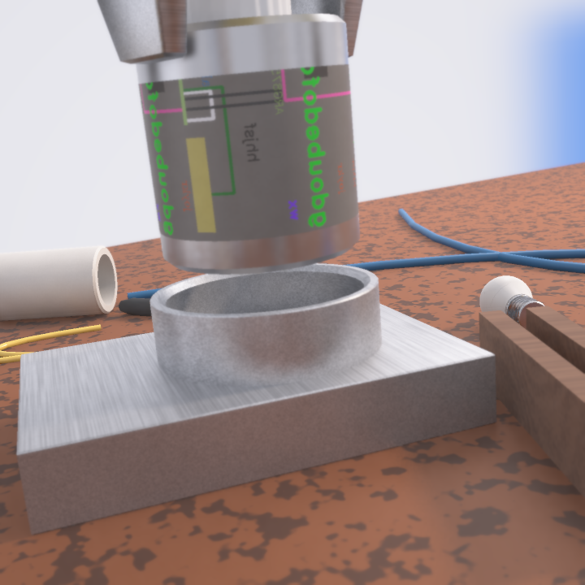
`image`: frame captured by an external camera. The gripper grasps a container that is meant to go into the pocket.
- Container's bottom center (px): [262, 249]
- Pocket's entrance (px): [264, 286]
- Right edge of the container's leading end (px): [352, 240]
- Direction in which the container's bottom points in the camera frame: [0.09, 0.96, 0.28]
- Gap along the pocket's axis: 11 mm
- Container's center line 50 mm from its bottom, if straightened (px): [246, 76]
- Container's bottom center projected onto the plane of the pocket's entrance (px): [266, 287]
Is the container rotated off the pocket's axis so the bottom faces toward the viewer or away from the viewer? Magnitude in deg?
Away, 3 degrees
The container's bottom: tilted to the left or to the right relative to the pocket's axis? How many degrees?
Right, 1 degree
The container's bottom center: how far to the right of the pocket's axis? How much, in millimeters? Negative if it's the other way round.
0
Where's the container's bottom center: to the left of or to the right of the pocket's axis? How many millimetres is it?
0 mm
